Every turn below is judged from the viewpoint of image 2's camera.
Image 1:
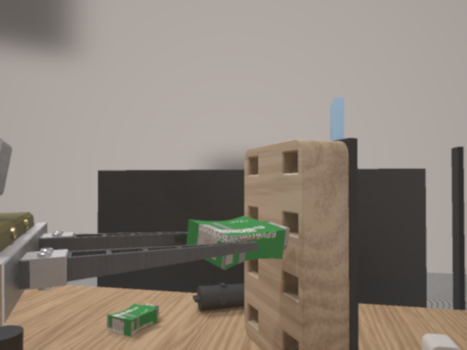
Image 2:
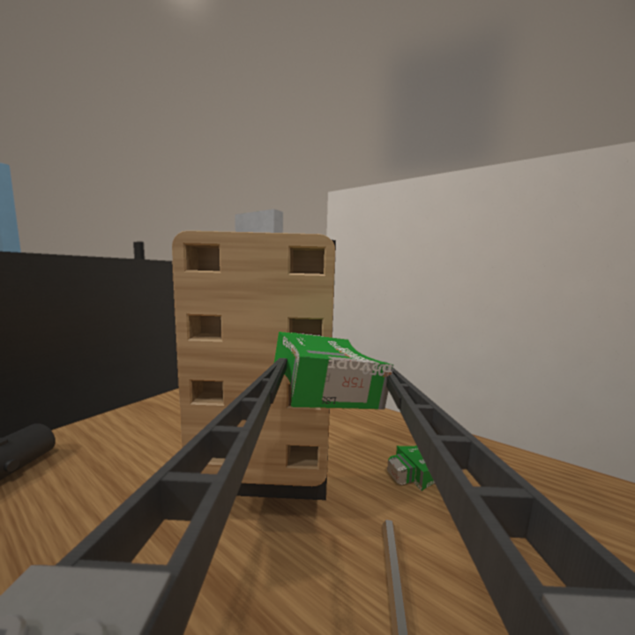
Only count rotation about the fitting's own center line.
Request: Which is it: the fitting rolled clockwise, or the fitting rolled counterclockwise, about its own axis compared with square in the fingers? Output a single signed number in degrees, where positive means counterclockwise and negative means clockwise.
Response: -8.2

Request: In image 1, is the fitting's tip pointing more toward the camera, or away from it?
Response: Away
